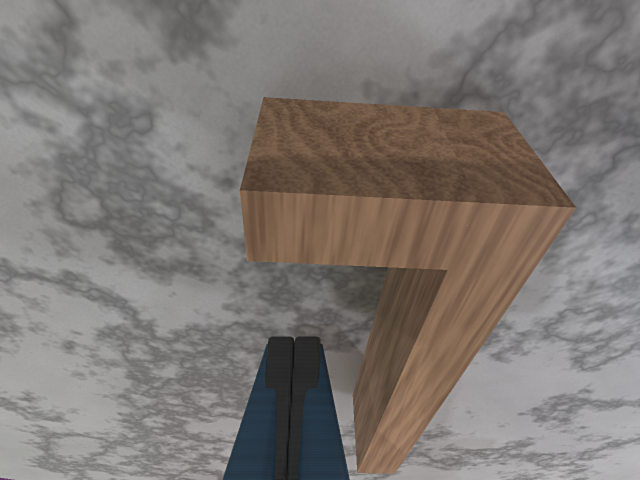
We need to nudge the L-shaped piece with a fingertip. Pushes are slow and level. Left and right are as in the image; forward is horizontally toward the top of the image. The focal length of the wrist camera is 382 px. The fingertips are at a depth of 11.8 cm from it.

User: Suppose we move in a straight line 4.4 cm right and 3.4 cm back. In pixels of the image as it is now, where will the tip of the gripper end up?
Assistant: (417, 395)

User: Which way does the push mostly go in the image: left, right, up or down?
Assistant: right

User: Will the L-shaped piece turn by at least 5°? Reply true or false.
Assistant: true
